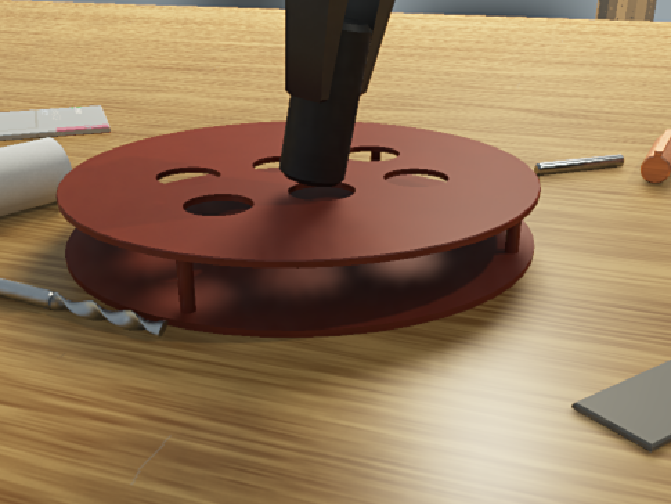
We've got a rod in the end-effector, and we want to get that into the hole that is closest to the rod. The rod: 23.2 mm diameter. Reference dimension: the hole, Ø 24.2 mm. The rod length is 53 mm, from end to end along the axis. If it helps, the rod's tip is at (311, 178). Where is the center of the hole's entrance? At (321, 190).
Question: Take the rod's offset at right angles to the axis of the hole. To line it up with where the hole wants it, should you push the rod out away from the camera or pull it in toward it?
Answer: Push out
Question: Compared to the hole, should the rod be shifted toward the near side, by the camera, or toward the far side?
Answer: Toward the far side, 3.4 mm.
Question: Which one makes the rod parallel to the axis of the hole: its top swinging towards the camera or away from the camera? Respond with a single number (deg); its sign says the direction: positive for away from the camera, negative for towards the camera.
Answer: -1
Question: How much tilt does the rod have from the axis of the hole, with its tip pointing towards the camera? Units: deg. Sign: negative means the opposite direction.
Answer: 1
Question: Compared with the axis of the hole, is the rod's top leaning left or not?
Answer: no
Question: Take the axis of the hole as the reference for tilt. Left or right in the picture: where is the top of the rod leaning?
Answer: Right
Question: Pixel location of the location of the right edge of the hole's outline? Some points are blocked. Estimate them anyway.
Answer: (355, 190)
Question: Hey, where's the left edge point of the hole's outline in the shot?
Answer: (287, 190)
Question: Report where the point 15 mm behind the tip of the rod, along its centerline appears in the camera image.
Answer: (318, 135)
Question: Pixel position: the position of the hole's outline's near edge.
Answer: (322, 200)
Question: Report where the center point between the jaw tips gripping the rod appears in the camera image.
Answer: (326, 95)
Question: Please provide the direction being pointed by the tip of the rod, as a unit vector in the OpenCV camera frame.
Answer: [-0.17, 0.89, 0.42]
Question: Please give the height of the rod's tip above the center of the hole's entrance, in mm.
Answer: 5.5
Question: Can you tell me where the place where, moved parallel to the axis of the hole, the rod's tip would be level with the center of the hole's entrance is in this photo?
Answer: (311, 193)
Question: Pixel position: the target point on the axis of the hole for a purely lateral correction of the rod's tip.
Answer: (321, 175)
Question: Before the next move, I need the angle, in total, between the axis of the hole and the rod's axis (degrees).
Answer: 10
